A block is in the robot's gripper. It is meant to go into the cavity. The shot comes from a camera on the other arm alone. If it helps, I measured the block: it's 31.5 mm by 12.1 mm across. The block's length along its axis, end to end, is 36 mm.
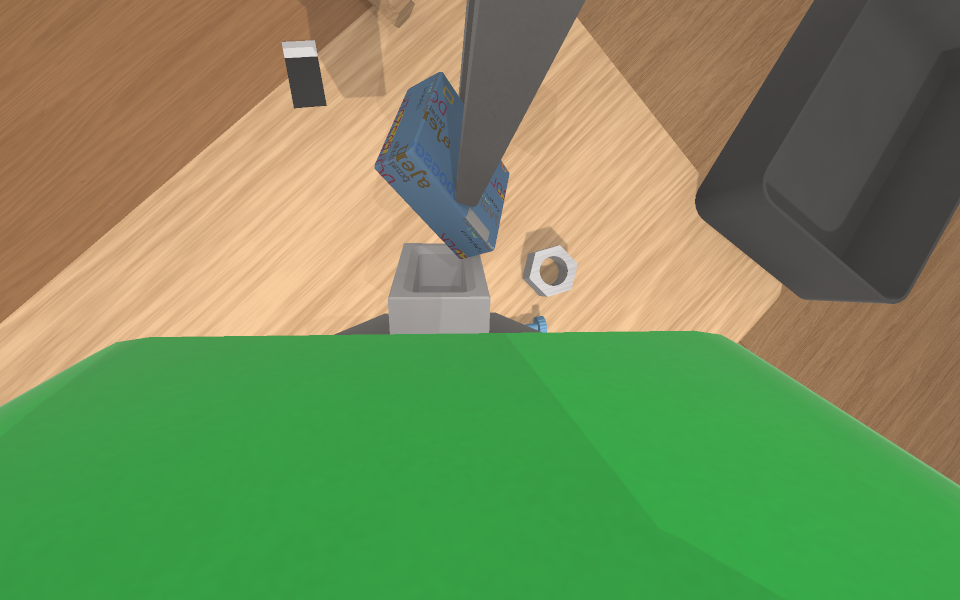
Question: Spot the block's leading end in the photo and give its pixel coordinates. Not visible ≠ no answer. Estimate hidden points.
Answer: (486, 214)

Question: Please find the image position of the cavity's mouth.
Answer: (440, 265)

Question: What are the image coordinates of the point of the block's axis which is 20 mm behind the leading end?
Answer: (447, 165)

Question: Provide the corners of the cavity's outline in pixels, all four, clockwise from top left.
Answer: (418, 247), (462, 247), (468, 289), (411, 289)

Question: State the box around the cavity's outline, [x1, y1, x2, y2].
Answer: [411, 247, 468, 289]

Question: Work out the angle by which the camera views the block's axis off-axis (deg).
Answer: 56

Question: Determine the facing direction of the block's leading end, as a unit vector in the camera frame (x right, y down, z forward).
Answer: [0.52, 0.52, 0.67]

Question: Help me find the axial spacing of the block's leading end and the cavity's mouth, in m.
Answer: 0.0105

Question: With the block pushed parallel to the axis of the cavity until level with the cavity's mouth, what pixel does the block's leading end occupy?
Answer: (484, 248)

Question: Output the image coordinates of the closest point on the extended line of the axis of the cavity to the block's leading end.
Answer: (439, 228)

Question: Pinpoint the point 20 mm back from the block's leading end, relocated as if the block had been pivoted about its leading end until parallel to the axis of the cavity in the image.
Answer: (488, 143)

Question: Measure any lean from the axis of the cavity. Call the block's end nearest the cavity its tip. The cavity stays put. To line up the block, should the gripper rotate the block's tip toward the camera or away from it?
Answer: Rotate the tip 27° toward the camera.

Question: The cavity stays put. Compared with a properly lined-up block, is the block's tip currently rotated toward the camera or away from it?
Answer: The tip is rotated 27° away from the camera.

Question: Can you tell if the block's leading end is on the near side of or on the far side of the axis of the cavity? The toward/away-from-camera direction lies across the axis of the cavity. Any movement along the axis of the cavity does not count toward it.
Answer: Far side

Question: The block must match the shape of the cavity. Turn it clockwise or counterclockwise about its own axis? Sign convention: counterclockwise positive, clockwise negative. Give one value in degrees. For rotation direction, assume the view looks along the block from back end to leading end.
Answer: 23

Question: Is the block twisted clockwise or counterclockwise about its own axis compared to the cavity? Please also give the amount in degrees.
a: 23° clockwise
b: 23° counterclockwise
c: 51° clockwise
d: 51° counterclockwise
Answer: a

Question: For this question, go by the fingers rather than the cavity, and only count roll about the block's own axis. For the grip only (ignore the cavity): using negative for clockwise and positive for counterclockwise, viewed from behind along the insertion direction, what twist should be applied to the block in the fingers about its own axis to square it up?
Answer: 30°

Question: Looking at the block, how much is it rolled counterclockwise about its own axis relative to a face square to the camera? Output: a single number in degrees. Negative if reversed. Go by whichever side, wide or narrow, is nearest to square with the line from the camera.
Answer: -35

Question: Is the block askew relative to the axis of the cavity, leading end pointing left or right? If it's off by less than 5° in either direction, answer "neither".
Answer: Right
